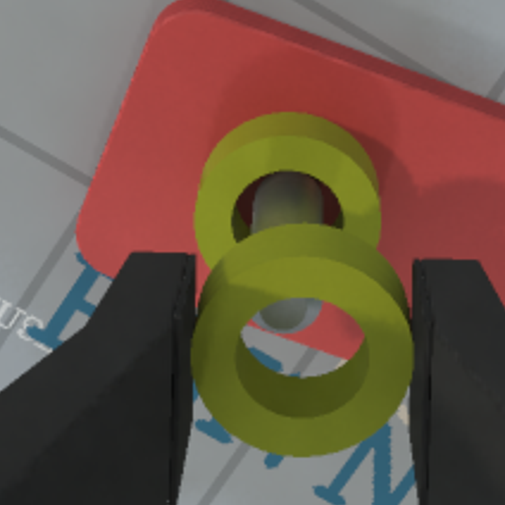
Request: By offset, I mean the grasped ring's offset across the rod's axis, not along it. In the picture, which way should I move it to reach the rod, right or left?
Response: left
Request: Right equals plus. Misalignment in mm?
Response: 2.6 mm
